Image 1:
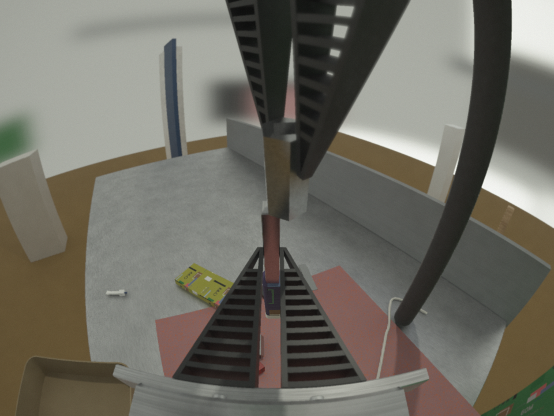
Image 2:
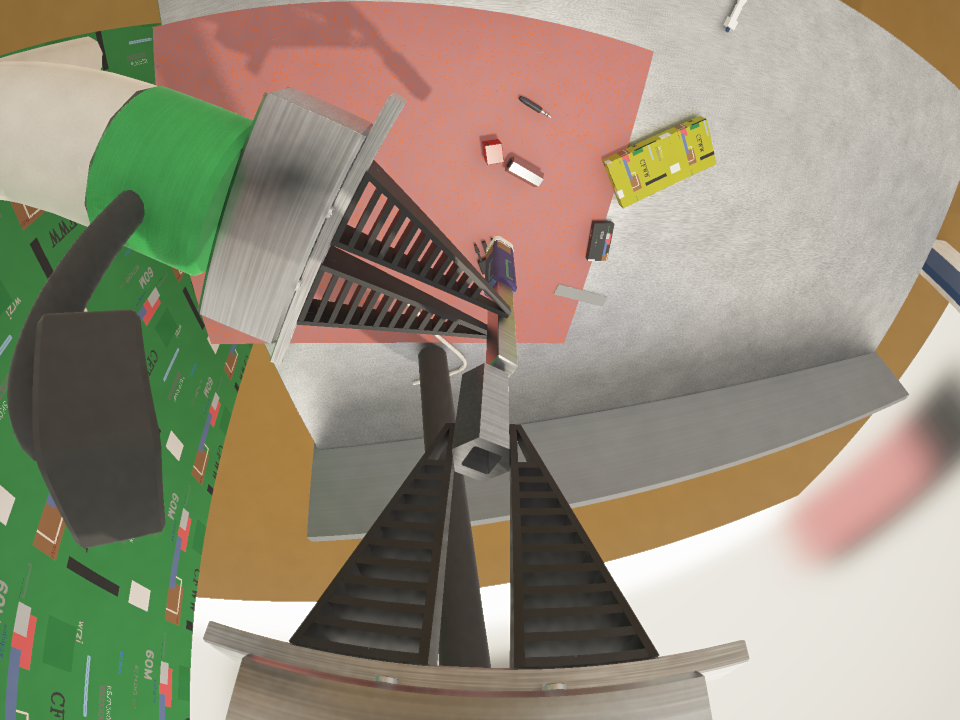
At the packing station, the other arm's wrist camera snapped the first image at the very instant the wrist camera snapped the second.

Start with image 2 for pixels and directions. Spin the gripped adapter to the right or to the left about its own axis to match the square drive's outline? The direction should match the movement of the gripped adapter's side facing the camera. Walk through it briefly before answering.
Across its leading end, its midline runs from (463, 374) to (507, 393)
Matched to the square drive, that would run from (464, 372) to (506, 395)
So it's rolled about 6° to the left
Answer: Right
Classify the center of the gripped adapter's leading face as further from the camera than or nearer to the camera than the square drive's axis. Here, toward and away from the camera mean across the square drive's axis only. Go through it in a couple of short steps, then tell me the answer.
Image 2: leading end at (485, 384), square drive at (501, 369)
Image 1: leading end at (286, 205), square drive at (270, 206)
Let g be the gap along the axis, d the offset away from image 2's camera, and s the offset to the right in image 2
s ≈ -6.0 mm
In image 2 it looks 5.6 mm out along the axis: 0.59 g + 0.81 d + 0.03 s = 5.6
In image 1 it looks 7.4 mm across the axis (right is positive): 0.86 d - 0.52 s = 7.4
Solving: g = 3.0 mm, d = 5.0 mm
Answer: Further
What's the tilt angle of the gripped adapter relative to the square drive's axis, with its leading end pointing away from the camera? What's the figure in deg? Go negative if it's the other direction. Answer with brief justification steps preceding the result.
If it were straight, the gripped adapter would be seen about 38° from end-on
It's seen about 36° from end-on
Its rear end leans 38 - 36 = 2° nearer to the camera, so its leading end points further from the camera
Answer: 2
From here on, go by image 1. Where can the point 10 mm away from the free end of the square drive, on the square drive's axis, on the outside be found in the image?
(270, 191)
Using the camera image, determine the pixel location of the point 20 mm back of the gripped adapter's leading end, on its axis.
(286, 172)
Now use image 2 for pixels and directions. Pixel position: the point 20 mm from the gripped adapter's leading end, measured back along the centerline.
(483, 417)
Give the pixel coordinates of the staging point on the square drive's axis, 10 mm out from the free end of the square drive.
(501, 385)
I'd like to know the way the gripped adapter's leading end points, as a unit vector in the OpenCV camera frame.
[0.05, -0.54, 0.84]
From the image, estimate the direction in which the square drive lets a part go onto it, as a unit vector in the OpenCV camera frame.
[0.03, -0.57, 0.82]
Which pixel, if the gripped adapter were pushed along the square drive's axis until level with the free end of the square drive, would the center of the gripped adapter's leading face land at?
(486, 379)
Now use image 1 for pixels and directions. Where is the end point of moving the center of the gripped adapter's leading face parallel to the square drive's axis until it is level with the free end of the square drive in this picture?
(286, 210)
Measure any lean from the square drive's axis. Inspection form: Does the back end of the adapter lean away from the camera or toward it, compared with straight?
The back end leans 2° toward the camera.
